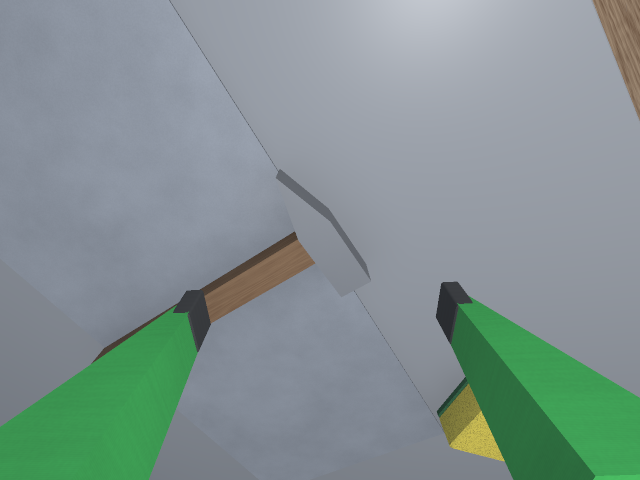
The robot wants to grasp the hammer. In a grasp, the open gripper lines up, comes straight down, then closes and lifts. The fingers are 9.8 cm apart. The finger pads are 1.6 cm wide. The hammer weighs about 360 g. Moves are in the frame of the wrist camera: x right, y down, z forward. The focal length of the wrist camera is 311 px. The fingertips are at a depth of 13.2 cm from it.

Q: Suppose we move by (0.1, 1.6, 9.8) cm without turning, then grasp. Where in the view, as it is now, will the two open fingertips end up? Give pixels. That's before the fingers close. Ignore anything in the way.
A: (257, 300) and (389, 296)

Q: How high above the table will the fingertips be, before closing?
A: 1.2 cm

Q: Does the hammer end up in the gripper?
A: No.
